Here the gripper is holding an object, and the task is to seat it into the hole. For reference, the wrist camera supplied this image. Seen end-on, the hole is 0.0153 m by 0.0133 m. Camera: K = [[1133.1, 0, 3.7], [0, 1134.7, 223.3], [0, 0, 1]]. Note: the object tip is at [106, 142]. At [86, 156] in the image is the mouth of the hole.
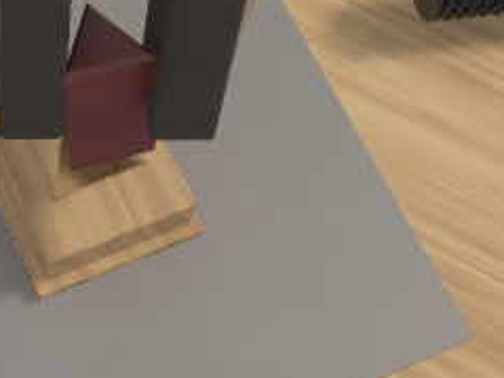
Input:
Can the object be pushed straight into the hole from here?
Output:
Not yet. Swing the object's tail end 6 degrees right and 4 degrees closer to the camera, pivoting on its leading end. Turn it 9 degrees counterclockwise, as seen from its tail end. Move the object 0.28 cm left and 0.17 cm farther from the camera. Then slide it straight in.
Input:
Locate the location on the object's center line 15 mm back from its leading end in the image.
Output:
[103, 91]
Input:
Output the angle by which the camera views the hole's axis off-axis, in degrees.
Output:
23
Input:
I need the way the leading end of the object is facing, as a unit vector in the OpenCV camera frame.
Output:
[0.11, 0.41, 0.91]
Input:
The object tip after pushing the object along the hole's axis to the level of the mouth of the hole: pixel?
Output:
[101, 168]
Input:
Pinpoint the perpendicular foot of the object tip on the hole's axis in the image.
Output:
[90, 129]
